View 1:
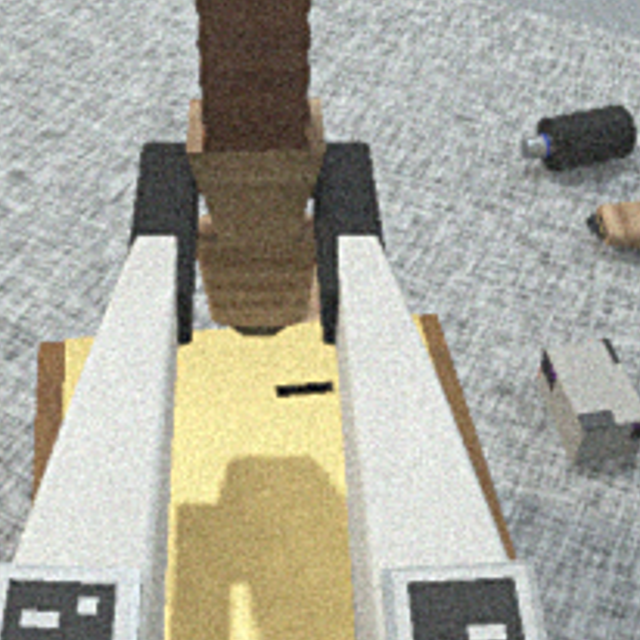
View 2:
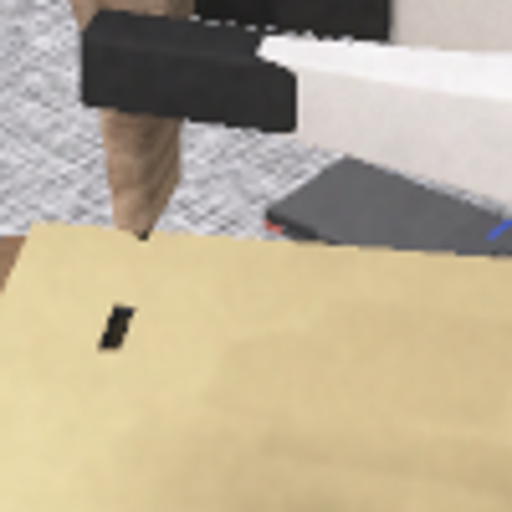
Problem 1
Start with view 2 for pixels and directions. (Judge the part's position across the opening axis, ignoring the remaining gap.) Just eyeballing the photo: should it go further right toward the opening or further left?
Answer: It should go further left.

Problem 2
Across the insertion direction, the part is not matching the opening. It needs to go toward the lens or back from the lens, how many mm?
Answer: Back from the lens, 12.8 mm.

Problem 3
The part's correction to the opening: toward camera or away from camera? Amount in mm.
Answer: Away from camera, 12.8 mm.
